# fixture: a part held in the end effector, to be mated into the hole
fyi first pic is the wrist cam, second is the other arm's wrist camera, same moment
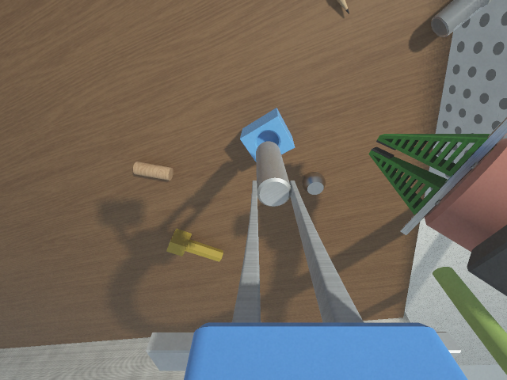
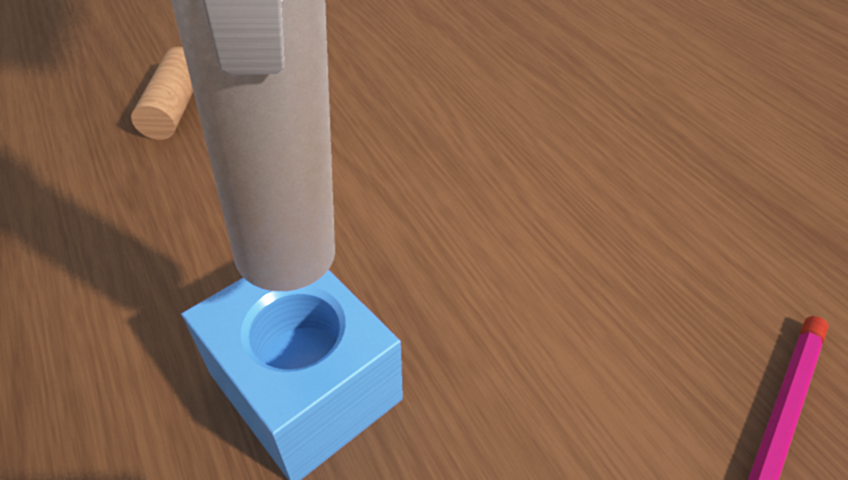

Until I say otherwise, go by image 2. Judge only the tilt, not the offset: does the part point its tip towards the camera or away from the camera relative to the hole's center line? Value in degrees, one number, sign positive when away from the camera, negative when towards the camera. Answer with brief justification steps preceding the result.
If it were straight, the part would be seen about 42° from end-on
It's seen about 39° from end-on
Its tail end leans 42 - 39 = 3° towards the camera, so its tip points away from the camera
Answer: 3

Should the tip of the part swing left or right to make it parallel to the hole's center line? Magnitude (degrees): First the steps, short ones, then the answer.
Tip at (285, 255)
50 mm back along its center line: (265, 109)
If it were straight, that would be at (249, 103)
The difference has a component of 14.0 px right
At about 4.82 px/mm, that's 14.0 / 4.82 = 2.9 mm
Its tail end leans asin(2.9 / 50) = 3° that way, so its tip points left
Answer: 3° right
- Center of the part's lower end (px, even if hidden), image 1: (267, 152)
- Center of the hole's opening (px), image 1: (267, 142)
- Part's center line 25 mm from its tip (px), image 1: (269, 161)
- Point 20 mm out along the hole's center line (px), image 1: (267, 149)
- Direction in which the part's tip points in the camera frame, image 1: [0.00, -0.54, 0.84]
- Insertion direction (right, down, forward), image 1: [0.05, -0.60, 0.80]
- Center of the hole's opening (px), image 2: (293, 326)
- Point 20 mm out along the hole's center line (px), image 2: (283, 286)
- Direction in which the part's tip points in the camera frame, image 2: [-0.10, 0.64, 0.76]
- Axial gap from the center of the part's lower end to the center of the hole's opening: 33.2 mm
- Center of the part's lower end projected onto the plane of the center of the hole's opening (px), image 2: (302, 325)
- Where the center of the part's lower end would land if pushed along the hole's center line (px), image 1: (267, 140)

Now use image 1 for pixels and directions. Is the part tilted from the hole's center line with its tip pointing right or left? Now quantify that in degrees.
3° left

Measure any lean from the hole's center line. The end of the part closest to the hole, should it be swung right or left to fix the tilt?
It should be swung right.
